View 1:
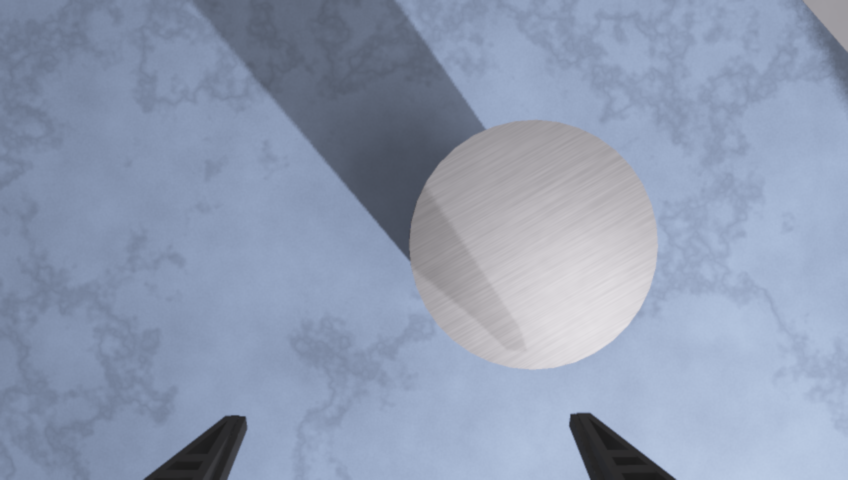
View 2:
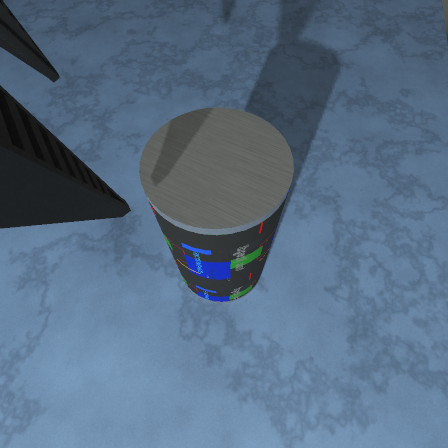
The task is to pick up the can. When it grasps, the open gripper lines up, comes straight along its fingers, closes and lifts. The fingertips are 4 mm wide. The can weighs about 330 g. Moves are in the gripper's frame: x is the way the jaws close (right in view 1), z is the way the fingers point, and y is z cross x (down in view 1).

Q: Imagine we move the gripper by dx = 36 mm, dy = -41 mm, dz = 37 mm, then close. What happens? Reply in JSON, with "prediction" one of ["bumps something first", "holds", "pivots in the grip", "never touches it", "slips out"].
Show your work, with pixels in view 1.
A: Open fingertips: [395, 214] and [673, 214]
Their height above the table: 111 mm
Way in: clear.
The fingers overlap it by 12 mm from their tips.
Width at the pads: 65 mm
Once gripped, the pads press on it about 5° from head-on.
Weight: about 330 g
Center of mass: [497, 239]
The pads can hold that.
Answer: {"prediction": "holds"}

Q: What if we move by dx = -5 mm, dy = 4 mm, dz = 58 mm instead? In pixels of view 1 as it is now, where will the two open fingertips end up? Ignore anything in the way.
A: [279, 319] and [507, 318]

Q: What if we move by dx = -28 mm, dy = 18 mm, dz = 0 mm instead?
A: [142, 479] and [452, 475]

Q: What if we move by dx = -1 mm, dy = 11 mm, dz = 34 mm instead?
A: [278, 377] and [532, 375]
